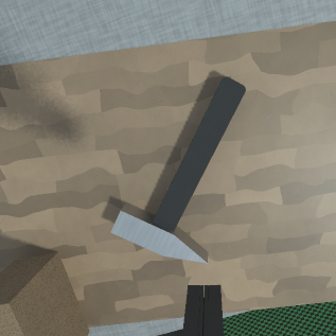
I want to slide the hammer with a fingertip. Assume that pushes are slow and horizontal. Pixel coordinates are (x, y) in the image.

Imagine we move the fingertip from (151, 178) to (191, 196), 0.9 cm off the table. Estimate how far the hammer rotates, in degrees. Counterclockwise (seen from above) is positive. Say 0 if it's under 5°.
-35
